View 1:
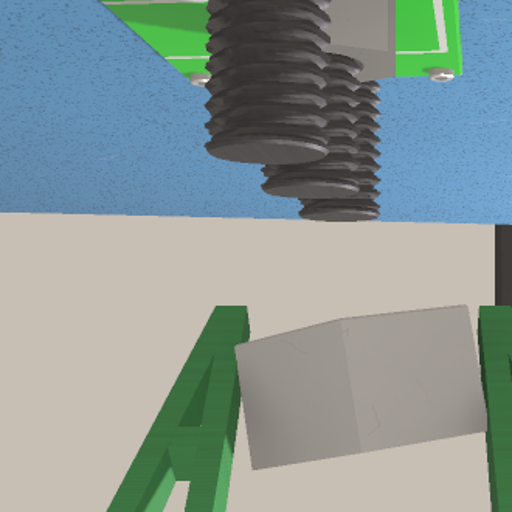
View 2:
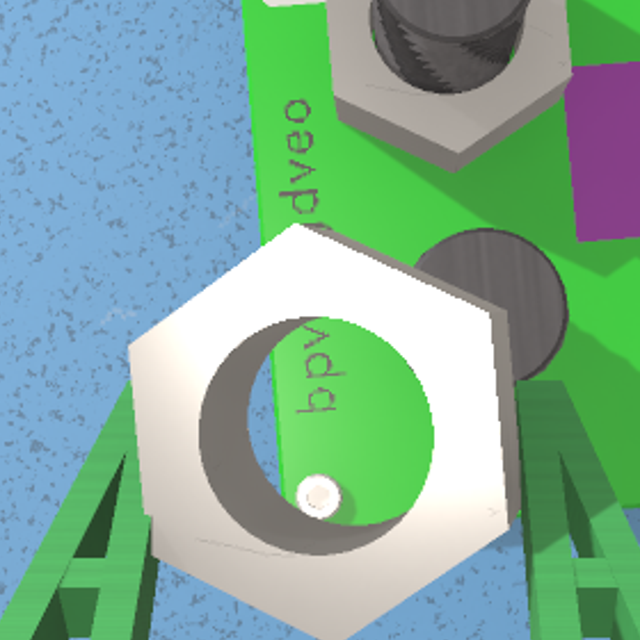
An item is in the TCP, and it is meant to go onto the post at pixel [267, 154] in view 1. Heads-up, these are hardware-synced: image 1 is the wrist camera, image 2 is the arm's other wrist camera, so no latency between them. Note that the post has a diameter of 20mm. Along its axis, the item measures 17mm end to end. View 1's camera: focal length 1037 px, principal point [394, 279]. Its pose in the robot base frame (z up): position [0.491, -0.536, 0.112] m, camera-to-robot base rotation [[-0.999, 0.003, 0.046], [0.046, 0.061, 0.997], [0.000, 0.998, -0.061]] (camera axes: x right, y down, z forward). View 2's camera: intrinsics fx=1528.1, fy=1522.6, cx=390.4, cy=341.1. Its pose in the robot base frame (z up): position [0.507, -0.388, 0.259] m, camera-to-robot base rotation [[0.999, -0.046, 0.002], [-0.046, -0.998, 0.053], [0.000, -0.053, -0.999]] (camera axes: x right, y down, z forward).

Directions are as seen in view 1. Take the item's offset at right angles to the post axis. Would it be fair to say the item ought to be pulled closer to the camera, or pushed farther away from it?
pushed
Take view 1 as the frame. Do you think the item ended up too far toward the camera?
Yes
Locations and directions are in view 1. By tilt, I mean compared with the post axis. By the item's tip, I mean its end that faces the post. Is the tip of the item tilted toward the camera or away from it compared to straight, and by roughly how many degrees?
Away from the camera, 6°
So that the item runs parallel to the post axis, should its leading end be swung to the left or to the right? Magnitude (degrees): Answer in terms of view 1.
9° right
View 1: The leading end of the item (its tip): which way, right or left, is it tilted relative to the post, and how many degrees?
Left, 9°
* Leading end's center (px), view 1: [358, 330]
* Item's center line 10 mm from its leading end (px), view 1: [369, 399]
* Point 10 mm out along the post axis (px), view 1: [267, 217]
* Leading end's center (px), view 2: [351, 419]
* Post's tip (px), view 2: [485, 309]
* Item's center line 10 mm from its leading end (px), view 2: [331, 428]
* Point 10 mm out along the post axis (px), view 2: [491, 302]
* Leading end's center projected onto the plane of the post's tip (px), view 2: [358, 419]
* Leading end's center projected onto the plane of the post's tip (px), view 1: [358, 138]
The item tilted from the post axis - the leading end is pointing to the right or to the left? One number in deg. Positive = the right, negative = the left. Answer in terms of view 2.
+9
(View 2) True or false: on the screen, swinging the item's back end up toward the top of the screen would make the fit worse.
False
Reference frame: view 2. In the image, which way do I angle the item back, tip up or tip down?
Tip down
